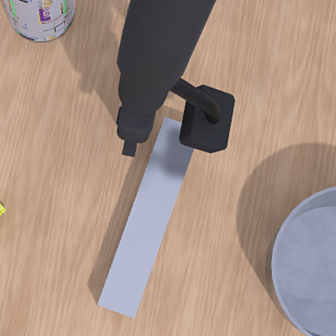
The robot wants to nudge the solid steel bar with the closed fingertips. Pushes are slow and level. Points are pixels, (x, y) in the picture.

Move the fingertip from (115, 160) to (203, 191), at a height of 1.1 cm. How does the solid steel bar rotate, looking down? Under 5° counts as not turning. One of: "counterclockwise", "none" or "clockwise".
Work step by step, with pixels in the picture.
In the picture, it goes mostly right.
The center of mass is at (148, 217).
The push's line passes above the center of mass.
Pushing right, above the center of mass, turns it clockwise.
Answer: clockwise
